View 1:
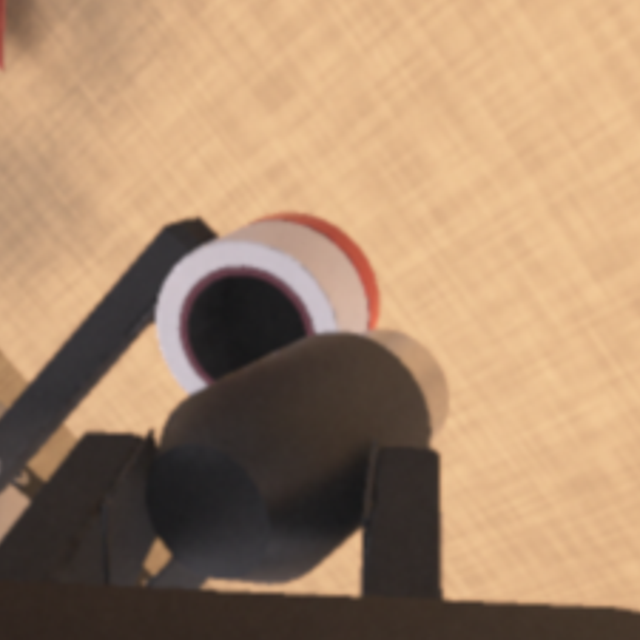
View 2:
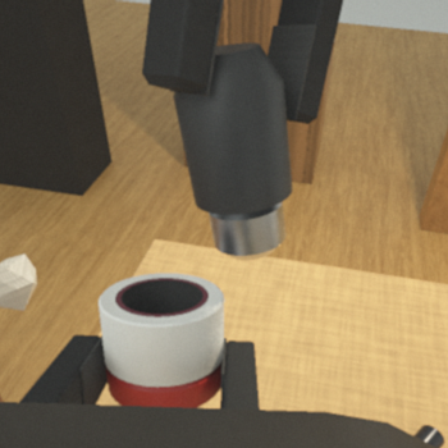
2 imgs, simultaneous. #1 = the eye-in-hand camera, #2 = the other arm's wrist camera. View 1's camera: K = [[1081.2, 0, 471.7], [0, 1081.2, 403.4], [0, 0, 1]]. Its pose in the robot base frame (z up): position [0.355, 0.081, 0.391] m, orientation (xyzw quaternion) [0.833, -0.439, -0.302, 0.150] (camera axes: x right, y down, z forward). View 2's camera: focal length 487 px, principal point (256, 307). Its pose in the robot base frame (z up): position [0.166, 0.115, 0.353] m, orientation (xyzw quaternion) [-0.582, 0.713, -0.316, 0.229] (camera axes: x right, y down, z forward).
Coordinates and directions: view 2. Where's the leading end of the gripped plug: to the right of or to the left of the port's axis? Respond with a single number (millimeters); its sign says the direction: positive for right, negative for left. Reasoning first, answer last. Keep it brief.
Tip at (251, 248), port at (162, 295)
Gap along the axis ≈ 7.2 mm
Pushed straight in, it lands at (250, 275)
Its miss has a component of 87.4 px right
Scale that way ≈ 4.19 px/mm
Offset = 87.4 / 4.19 = 20.9 mm
Final answer: 20.9

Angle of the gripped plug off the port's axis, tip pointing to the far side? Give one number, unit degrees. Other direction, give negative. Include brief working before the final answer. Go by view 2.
If it were straight, the gripped plug would be seen about 71° from end-on
It's seen about 63° from end-on
Its back end leans 71 - 63 = 8° to the near side, so its tip points to the far side
Final answer: 8

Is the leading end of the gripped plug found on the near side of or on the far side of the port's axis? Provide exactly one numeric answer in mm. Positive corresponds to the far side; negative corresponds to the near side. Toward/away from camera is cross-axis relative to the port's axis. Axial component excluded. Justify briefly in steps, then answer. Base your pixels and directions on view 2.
View 2: tip at (251, 248), port at (162, 295)
View 1: tip at (397, 386), port at (246, 336)
Let g be the gap along the axis, d the offset away from view 2's camera, and s the offset to the right in view 2
s ≈ 20.8 mm
In view 2 it looks 10.9 mm out along the axis: 0.91 g + 0.42 d - 0.04 s = 10.9
In view 1 it looks -11.5 mm out along the axis: 0.46 g - 0.87 d - 0.19 s = -11.5
Solving: g = 7.1 mm, d = 12.5 mm
Final answer: 12.5

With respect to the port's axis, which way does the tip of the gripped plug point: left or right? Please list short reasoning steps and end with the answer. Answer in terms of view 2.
Tip at (251, 248)
30 mm back along its center line: (233, 122)
If it were straight, that would be at (256, 118)
The difference has a component of 24.2 px left
At about 4.63 px/mm, that's 24.2 / 4.63 = 5.2 mm
Its back end leans asin(5.2 / 30) = 10° that way, so its tip points right
Final answer: right

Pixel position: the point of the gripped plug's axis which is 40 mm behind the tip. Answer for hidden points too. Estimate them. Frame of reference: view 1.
(228, 498)

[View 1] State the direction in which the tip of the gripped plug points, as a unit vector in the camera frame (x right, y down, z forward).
[0.38, -0.30, 0.88]

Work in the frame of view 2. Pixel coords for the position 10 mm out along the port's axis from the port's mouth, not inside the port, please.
(160, 254)

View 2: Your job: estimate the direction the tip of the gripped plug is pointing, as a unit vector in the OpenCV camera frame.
[0.12, 0.82, 0.56]

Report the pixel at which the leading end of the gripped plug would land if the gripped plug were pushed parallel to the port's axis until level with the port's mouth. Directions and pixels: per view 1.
(409, 370)

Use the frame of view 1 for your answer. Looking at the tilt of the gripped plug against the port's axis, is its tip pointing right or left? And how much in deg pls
right, 12°

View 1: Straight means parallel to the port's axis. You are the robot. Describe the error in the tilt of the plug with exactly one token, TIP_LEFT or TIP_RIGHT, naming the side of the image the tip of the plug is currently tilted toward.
TIP_RIGHT

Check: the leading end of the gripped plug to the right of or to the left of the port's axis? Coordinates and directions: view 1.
right

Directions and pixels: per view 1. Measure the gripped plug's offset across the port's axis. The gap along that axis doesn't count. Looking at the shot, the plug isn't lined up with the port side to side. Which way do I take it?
Left
